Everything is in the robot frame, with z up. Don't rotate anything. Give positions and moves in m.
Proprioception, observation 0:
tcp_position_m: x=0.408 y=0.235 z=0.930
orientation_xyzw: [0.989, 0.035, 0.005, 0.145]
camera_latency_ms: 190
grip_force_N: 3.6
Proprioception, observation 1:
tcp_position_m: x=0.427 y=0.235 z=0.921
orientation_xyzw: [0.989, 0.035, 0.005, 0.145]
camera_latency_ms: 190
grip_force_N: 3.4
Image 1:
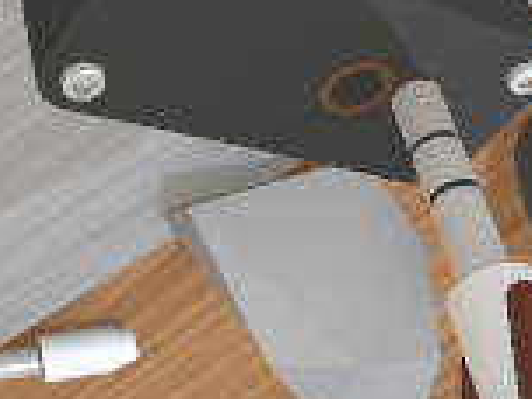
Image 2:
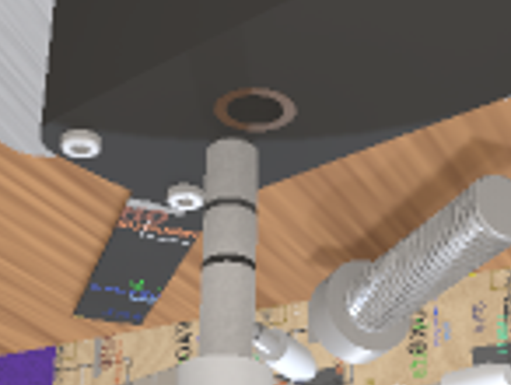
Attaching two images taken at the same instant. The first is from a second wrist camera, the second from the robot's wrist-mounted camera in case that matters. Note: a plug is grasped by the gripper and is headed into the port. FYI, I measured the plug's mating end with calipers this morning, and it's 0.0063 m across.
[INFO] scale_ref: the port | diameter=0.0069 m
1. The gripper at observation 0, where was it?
x=0.408 y=0.235 z=0.930
